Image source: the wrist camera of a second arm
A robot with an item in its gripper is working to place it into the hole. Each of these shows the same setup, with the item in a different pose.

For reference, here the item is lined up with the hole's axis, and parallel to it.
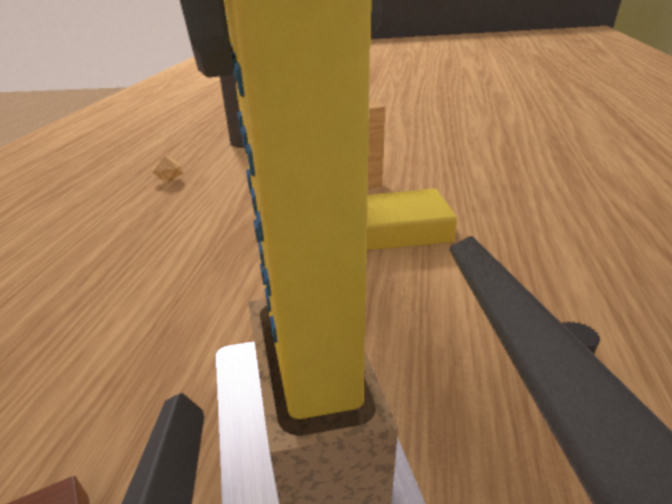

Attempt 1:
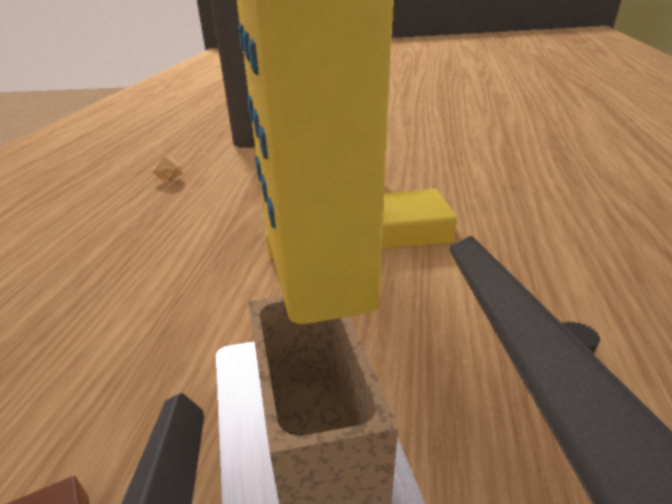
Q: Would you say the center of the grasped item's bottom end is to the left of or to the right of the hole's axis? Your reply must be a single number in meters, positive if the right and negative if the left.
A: 0.002
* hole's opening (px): (310, 354)
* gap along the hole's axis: 0.029 m

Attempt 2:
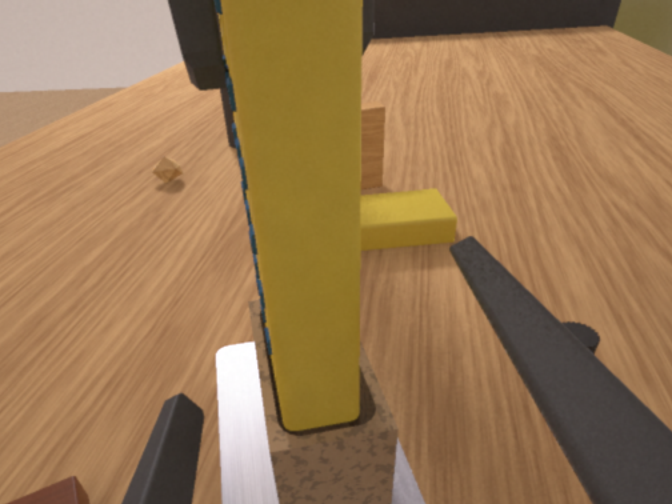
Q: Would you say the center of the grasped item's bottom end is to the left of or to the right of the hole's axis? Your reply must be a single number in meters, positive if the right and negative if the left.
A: -0.001
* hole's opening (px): (310, 354)
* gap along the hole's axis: 0.000 m

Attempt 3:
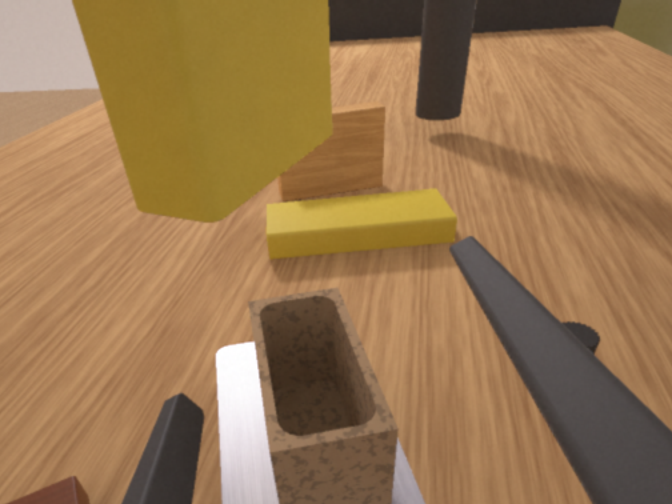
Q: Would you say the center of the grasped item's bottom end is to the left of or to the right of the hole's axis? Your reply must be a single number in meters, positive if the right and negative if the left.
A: -0.009
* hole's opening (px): (310, 354)
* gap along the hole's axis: 0.051 m

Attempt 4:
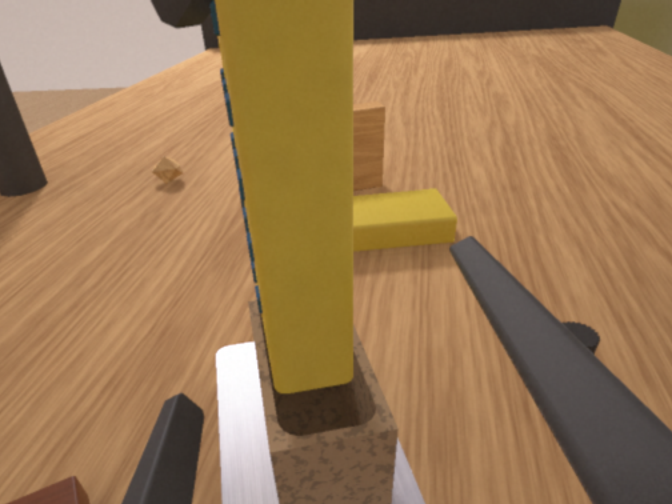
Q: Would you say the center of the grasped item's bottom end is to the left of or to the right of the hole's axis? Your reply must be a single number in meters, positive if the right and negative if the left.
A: -0.002
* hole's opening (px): (310, 354)
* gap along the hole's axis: 0.010 m

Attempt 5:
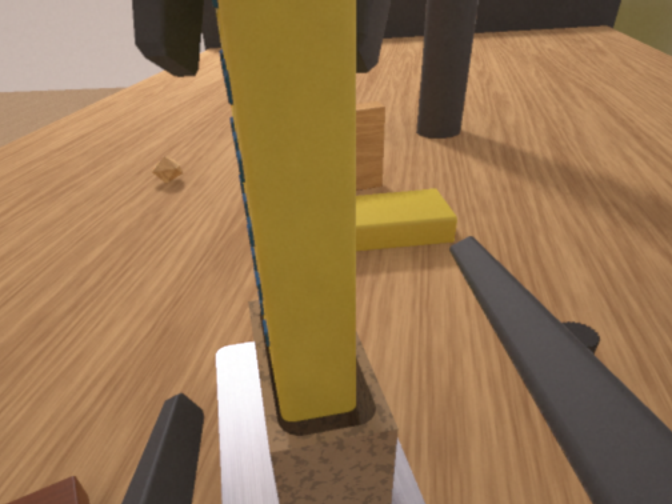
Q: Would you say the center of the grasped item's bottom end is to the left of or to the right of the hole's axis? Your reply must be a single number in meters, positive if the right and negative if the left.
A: -0.002
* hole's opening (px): (310, 354)
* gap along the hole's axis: 0.001 m

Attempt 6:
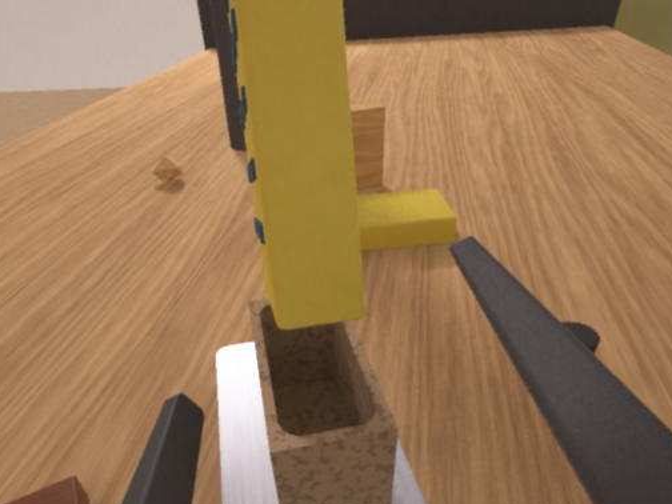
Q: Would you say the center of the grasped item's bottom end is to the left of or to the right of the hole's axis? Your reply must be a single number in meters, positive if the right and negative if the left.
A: 0.000
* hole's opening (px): (310, 354)
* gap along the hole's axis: 0.019 m

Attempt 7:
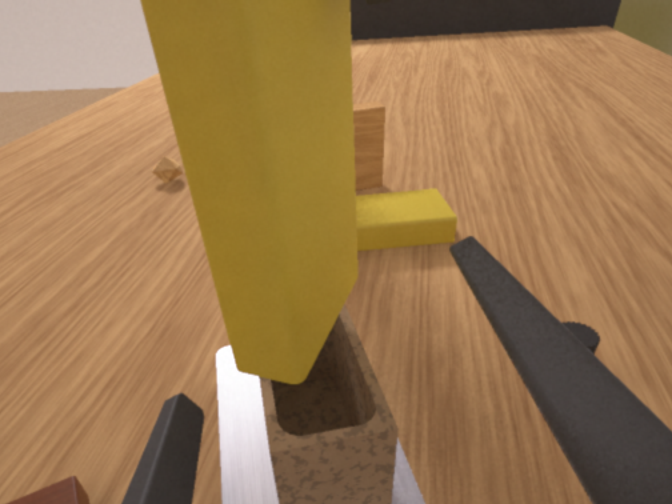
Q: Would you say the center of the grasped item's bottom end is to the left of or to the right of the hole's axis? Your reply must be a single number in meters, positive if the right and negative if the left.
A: -0.001
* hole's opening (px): (310, 354)
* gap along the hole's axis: 0.009 m
